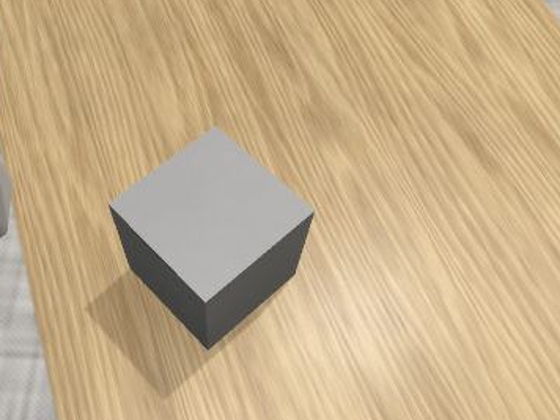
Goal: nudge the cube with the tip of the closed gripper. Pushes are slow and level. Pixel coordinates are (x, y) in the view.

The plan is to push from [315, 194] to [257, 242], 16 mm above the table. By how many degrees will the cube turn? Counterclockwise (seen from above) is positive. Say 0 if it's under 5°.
-13
